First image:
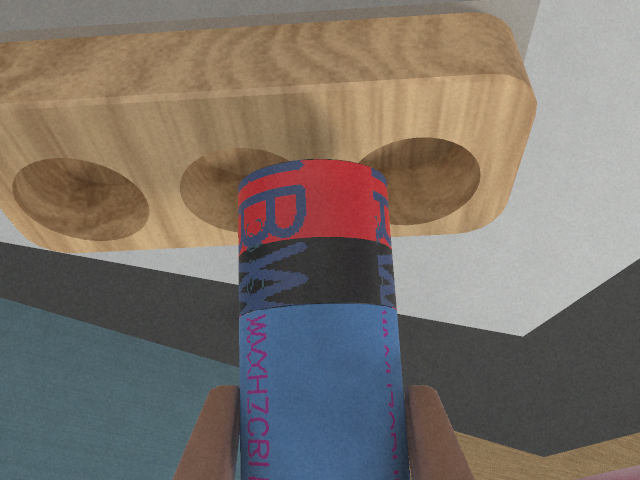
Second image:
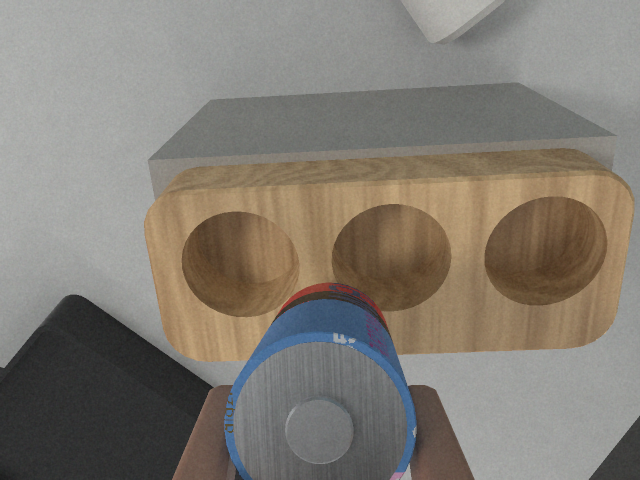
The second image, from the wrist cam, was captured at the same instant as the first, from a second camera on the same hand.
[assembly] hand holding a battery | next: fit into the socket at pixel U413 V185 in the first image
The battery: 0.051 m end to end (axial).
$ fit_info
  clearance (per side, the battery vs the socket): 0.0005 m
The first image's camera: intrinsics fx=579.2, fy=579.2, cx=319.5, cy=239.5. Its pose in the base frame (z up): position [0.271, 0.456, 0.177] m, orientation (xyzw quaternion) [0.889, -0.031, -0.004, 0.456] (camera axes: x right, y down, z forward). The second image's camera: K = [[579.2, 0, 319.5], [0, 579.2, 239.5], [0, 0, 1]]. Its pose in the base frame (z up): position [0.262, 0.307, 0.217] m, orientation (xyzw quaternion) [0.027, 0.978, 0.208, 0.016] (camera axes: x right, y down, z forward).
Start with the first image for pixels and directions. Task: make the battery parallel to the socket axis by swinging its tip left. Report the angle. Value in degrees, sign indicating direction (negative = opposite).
1

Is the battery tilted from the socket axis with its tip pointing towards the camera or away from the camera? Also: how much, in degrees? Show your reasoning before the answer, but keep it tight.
If it were straight, the battery would be seen about 49° from end-on
It's seen about 70° from end-on
Its back end leans 70 - 49 = 21° away from the camera, so its tip points towards the camera
So: 21° towards

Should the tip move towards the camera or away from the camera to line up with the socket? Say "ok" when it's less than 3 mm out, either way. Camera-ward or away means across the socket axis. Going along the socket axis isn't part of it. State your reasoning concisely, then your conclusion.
The first image: tip at (312, 186), socket at (413, 185)
The second image: tip at (330, 340), socket at (240, 266)
Let g be the gap along the axis, d the offset away from the first image's camera, and s the offset to the right in the first image
s ≈ -19.0 mm
In the first image it looks -2.6 mm out along the axis: 0.76 g + 0.64 d + 0.07 s = -2.6
In the second image it looks 9.7 mm out along the axis: 0.47 g - 0.79 d + 0.39 s = 9.7
Solving: g = 11.0 mm, d = -15.1 mm
So: Away
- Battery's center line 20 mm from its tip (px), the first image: (317, 299)
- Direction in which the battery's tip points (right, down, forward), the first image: [-0.05, -0.96, 0.26]
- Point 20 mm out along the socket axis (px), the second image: (225, 311)
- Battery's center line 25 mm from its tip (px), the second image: (326, 373)
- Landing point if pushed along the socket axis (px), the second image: (330, 314)
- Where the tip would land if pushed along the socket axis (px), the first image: (311, 142)

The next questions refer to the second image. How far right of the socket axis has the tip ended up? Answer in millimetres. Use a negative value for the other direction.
22.4
